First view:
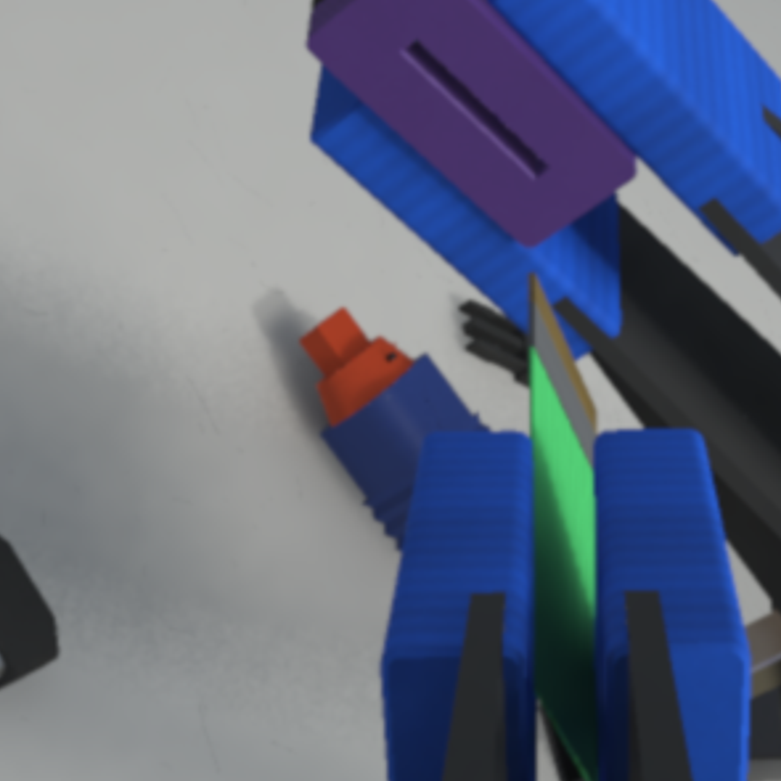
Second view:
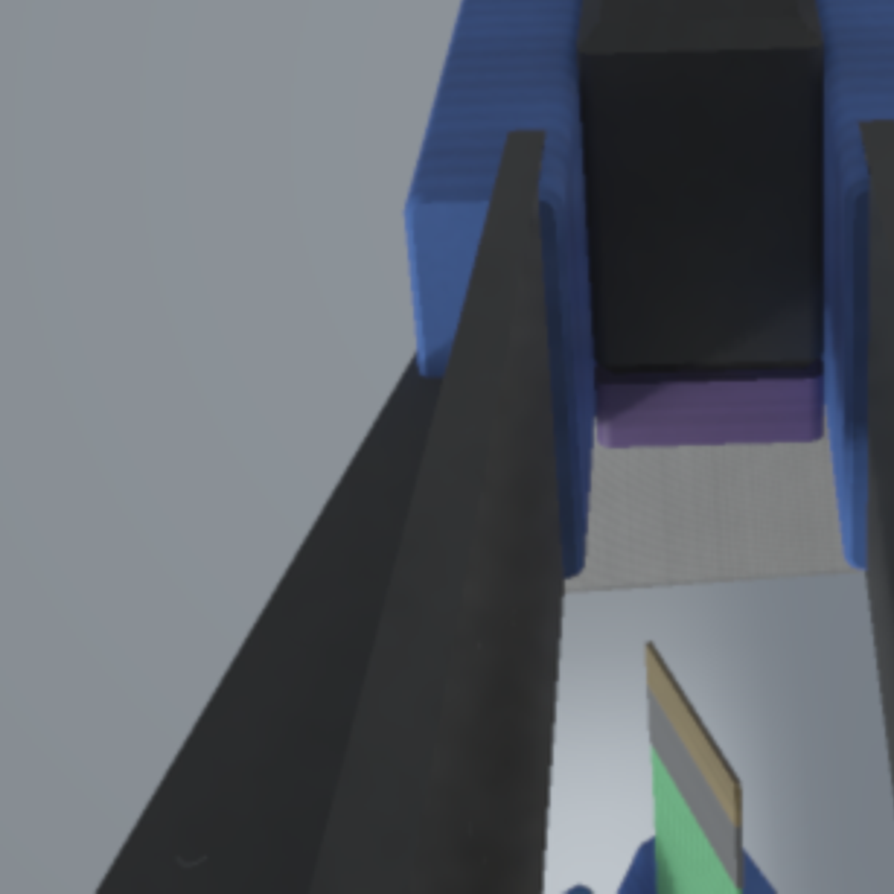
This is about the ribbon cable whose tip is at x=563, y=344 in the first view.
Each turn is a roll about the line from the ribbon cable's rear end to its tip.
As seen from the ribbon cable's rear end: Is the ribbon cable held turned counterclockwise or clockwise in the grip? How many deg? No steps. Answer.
18.3 degrees counterclockwise
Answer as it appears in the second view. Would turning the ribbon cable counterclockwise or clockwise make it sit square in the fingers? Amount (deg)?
18.3 degrees counterclockwise
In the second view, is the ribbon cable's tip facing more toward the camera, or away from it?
Toward
